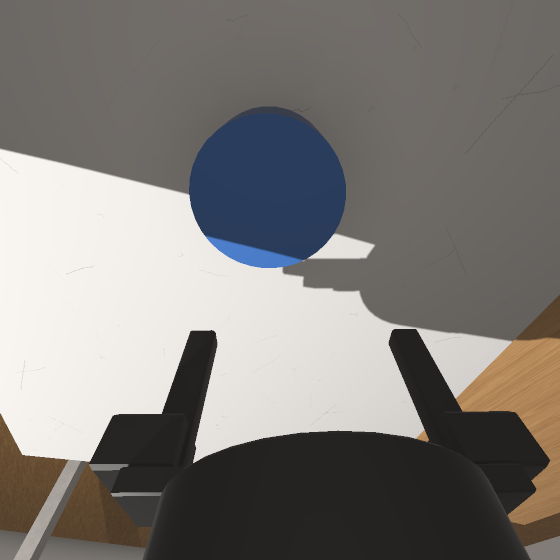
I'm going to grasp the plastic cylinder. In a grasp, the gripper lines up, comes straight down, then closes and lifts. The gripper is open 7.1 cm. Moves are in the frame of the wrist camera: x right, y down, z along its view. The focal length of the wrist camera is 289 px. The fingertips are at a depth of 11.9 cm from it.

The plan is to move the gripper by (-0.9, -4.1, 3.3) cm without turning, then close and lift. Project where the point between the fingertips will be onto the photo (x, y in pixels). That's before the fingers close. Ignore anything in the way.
(280, 246)

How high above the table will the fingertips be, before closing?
1.3 cm

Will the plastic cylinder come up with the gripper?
No
